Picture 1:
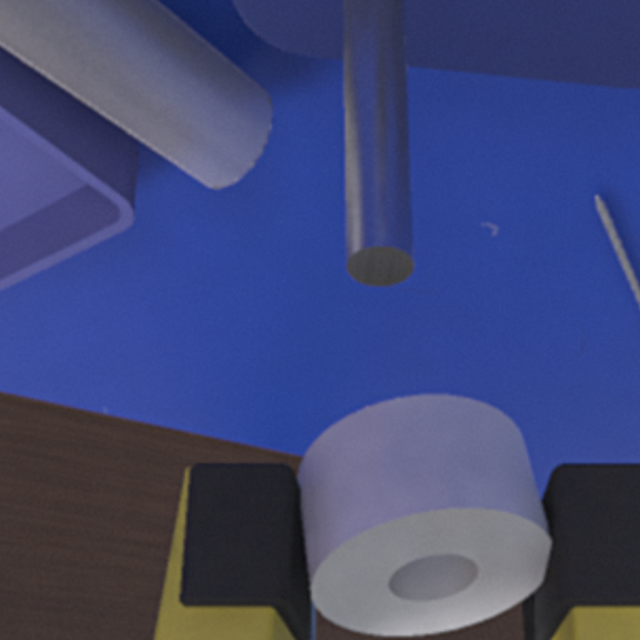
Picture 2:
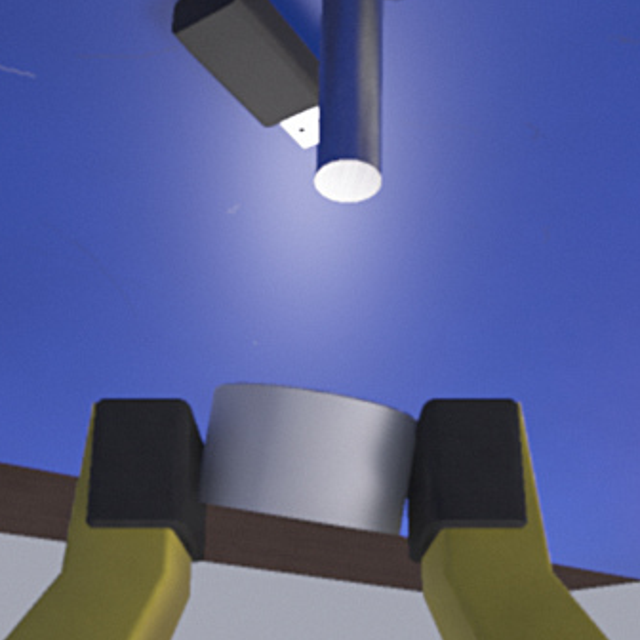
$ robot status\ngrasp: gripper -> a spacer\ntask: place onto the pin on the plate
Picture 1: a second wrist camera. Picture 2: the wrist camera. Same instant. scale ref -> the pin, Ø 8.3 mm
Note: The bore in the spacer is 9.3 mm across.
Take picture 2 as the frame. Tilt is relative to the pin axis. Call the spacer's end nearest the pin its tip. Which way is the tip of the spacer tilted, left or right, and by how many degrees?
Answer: Right, 8 degrees

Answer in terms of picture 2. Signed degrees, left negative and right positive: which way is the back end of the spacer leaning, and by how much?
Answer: -8°

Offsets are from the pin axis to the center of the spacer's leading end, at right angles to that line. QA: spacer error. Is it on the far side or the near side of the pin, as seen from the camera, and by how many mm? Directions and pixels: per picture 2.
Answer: Far side, 3.8 mm

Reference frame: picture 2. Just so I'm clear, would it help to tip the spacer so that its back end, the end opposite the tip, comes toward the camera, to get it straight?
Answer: Yes

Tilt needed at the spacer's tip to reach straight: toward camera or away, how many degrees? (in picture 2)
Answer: Away, 13°

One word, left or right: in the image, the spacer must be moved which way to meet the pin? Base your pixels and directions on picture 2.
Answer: right
